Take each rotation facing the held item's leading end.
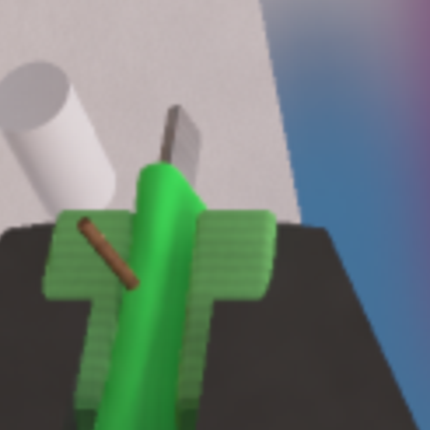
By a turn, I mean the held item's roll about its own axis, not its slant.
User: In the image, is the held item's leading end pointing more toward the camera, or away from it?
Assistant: Away

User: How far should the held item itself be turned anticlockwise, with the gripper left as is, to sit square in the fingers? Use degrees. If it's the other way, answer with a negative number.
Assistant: 26.4

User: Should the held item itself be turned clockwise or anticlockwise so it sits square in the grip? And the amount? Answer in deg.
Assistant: Anticlockwise, 26.4 degrees
